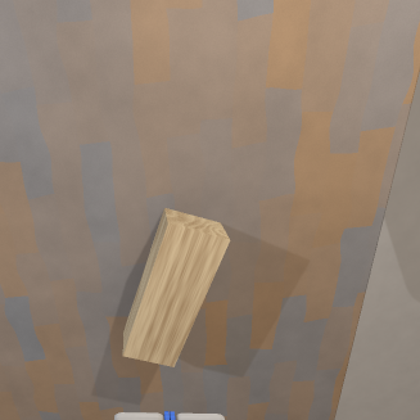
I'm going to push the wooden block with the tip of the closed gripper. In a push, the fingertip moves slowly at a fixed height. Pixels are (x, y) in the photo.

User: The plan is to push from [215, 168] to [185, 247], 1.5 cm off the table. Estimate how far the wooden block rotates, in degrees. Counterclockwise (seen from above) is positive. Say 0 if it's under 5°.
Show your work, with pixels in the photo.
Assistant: In the photo, it goes mostly down.
The center of mass is at [169, 292].
The push's line passes through the center of mass.
Pushing down, through the center of mass, slides it with almost no turn.
Answer: 0
